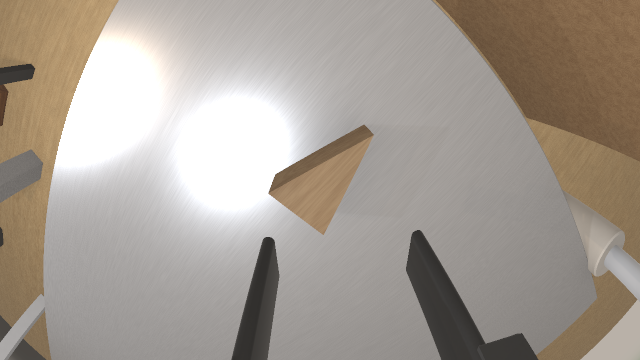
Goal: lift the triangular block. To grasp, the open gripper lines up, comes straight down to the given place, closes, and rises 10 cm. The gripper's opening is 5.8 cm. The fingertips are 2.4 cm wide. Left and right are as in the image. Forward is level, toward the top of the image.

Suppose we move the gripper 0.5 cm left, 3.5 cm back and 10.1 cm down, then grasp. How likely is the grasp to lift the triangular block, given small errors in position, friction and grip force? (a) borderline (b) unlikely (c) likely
a
